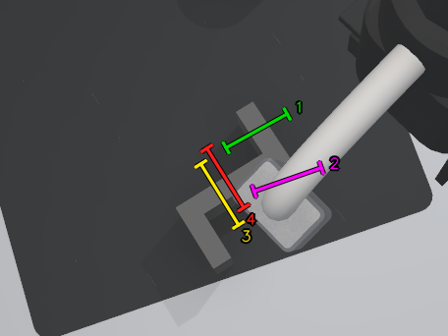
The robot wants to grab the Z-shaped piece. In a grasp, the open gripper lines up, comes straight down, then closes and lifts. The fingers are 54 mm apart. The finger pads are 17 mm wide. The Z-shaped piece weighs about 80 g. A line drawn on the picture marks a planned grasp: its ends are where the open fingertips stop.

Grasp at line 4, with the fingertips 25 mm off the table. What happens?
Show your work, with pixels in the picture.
Open fingertips: (206, 148) and (243, 207)
Way in: clear.
The fingers overlap it by 10 mm from their tips.
Width at the pads: 14 mm
Once gripped, the pads press on it head-on.
Weight: about 80 g
Center of mass: (235, 188), 2 mm horizontally from the middle of where it's gripped
The pads can hold that.
Answer: It's held firmly, and lifts cleanly.
